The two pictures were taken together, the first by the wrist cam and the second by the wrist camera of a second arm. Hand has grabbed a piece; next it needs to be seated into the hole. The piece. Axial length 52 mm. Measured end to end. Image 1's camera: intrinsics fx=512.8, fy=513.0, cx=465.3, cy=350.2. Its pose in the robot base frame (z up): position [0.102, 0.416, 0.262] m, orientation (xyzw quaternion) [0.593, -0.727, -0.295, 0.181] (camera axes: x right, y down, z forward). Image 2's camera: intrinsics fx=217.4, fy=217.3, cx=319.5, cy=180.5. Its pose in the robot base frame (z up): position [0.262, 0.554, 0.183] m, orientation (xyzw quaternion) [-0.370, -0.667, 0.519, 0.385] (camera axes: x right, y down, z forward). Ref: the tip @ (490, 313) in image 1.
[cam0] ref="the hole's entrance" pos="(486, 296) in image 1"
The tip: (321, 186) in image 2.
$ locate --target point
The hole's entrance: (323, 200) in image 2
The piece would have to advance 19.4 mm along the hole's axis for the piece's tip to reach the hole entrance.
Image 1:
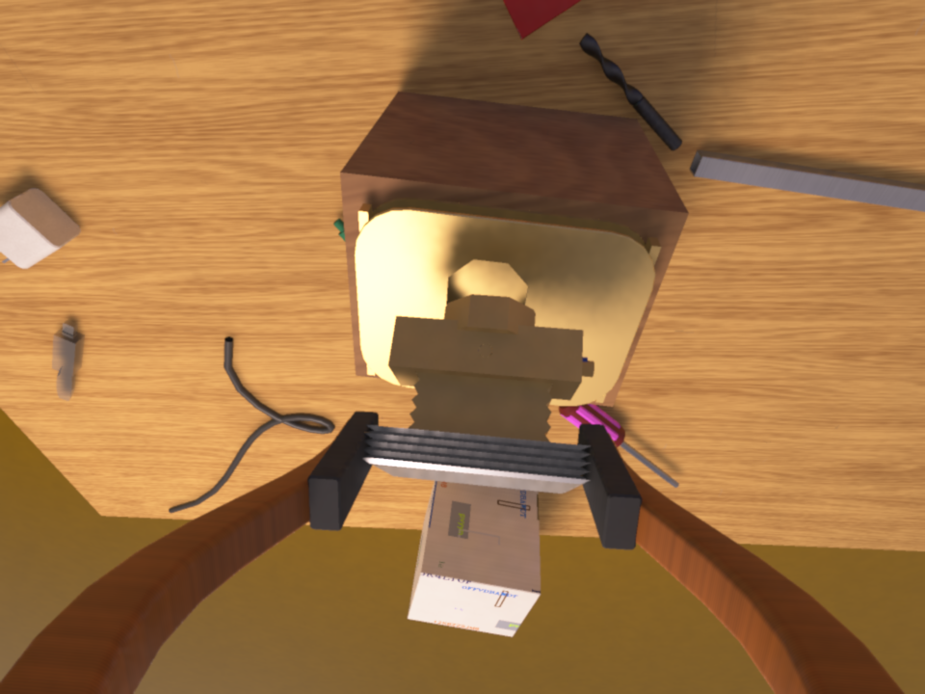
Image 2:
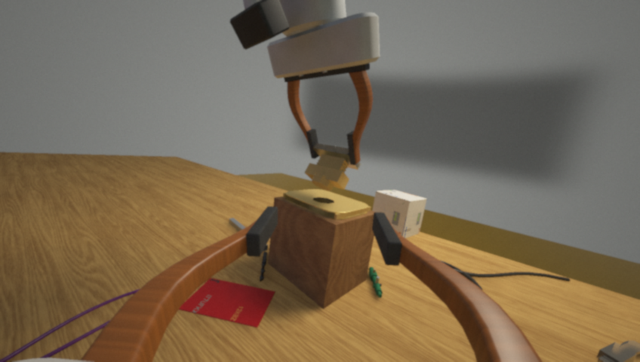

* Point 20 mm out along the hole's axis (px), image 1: (482, 330)
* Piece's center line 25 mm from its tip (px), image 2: (329, 169)
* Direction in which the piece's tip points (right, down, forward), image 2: [-0.45, 0.86, -0.24]
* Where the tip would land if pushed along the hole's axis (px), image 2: (319, 200)
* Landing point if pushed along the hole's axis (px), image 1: (493, 280)
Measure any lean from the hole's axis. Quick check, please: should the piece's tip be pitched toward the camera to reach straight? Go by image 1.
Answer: No
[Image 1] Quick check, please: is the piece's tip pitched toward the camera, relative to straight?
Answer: Yes
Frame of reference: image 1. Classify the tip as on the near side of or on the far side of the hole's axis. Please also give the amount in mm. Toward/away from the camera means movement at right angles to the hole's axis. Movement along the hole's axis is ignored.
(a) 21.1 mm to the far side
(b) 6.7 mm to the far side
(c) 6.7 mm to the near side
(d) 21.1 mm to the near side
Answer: c
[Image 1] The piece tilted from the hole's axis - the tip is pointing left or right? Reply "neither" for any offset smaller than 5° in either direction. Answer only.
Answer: neither
